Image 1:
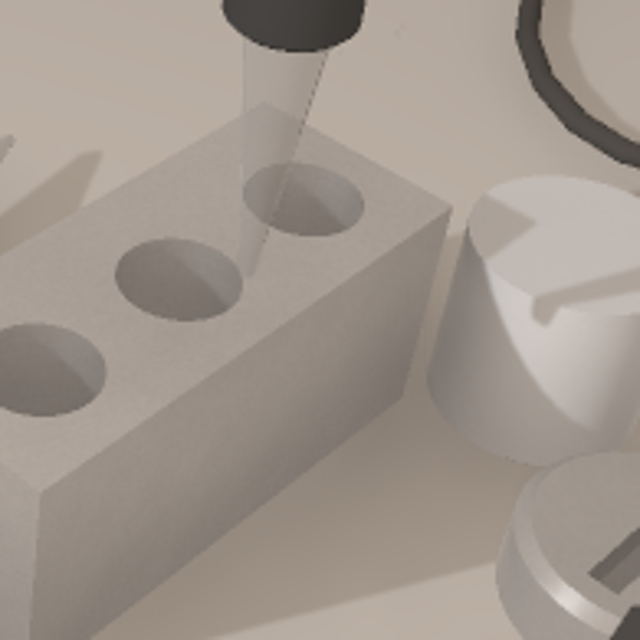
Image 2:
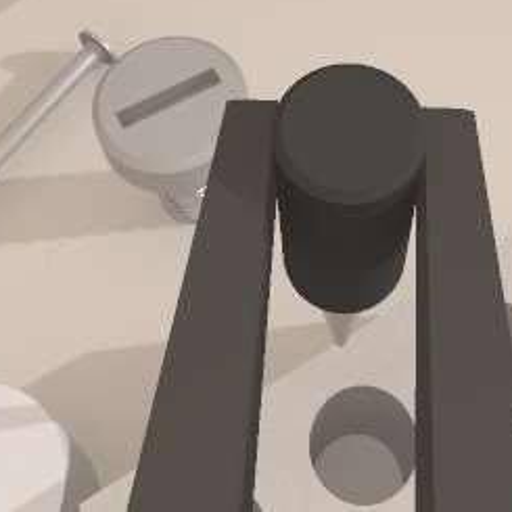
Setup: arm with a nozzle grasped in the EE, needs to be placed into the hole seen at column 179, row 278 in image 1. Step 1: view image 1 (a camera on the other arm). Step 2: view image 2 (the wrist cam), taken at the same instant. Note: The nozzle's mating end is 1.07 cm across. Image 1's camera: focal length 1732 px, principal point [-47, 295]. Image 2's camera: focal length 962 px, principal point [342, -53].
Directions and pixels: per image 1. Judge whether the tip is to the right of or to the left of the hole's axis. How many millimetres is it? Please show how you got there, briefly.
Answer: Tip at [246, 272], hole at [179, 278]
Gap along the axis ≈ 11.3 mm
Pushed straight in, it lands at [235, 337]
Its miss has a component of 64.6 px right
Scale that way ≈ 7.45 px/mm
Offset = 64.6 / 7.45 = 8.7 mm
So: Right, 8.7 mm
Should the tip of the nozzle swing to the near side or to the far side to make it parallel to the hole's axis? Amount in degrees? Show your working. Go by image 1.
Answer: If it were straight, the nozzle would be seen about 51° from end-on
It's seen about 51° from end-on
Its top leans 51 - 51 = 0°
So: 0°
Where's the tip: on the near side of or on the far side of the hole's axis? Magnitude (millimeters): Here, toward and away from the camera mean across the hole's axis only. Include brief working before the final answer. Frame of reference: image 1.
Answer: Tip at [246, 272], hole at [179, 278]
Gap along the axis ≈ 11.3 mm
Pushed straight in, it lands at [235, 337]
Its miss has a component of 49.5 px to the near side
Scale that way ≈ 4.8 px/mm
Offset = 49.5 / 4.8 = 10.3 mm
So: Near side, 10.3 mm
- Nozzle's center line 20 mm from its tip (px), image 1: [268, 146]
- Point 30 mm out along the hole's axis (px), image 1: [204, 98]
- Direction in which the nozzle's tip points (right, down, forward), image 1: [-0.02, 0.75, 0.66]
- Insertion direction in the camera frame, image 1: [-0.02, 0.75, 0.66]
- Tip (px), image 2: [340, 339]
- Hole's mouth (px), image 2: [363, 443]
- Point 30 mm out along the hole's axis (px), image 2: [369, 397]
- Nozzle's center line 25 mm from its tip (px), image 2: [342, 287]
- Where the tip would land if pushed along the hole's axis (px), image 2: [339, 359]
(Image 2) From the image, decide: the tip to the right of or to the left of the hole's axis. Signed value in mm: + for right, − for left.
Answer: -3.8
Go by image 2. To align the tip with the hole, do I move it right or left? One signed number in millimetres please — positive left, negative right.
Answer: -3.8
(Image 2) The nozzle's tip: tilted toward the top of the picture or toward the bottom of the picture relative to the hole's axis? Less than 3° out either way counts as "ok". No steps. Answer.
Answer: ok
